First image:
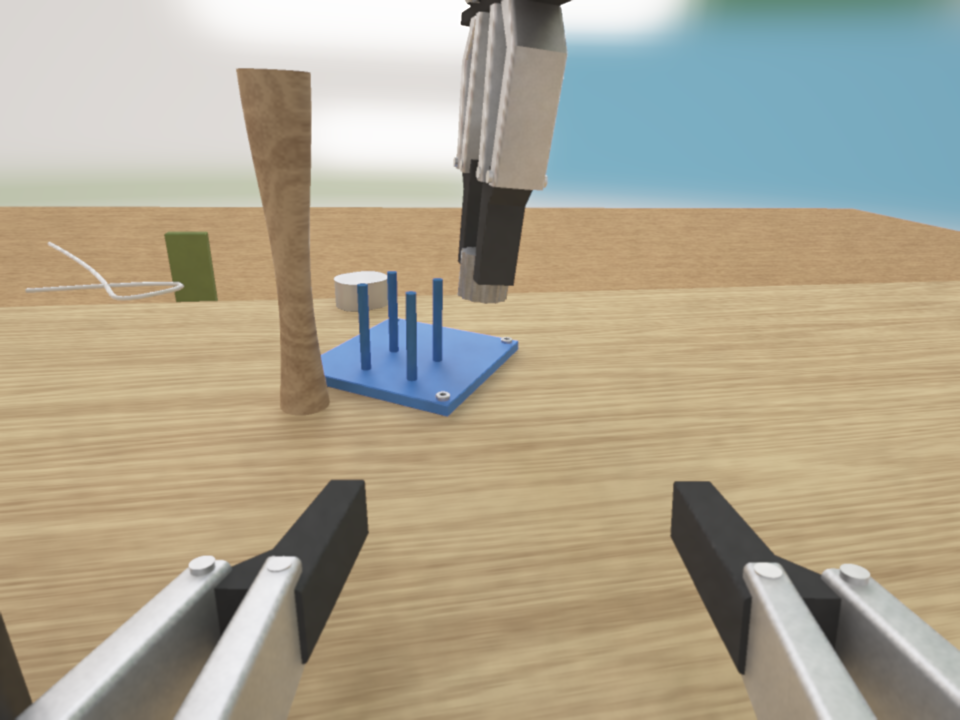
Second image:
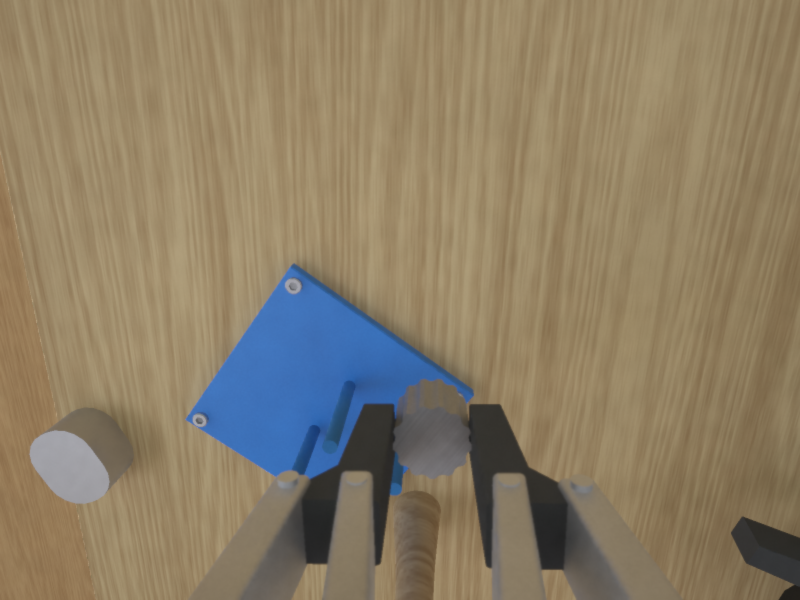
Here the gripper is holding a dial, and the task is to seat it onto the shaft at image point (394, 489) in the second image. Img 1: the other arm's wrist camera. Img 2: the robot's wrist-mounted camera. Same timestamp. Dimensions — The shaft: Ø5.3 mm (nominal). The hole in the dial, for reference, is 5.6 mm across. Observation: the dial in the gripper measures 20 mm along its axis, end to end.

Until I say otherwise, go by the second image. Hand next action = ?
Swing the dial's tail end 4 degrees further from the camera, pivoting on its leading end. Move the dial 11 mm to the left and 32 mm further from the camera. Then guide it straight on.
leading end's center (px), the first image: (482, 296)
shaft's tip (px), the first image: (410, 292)
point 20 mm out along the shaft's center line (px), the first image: (410, 250)
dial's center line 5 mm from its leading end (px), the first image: (483, 285)
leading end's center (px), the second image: (431, 411)
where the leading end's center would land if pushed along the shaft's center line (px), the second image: (431, 409)
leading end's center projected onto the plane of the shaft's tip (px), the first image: (481, 298)
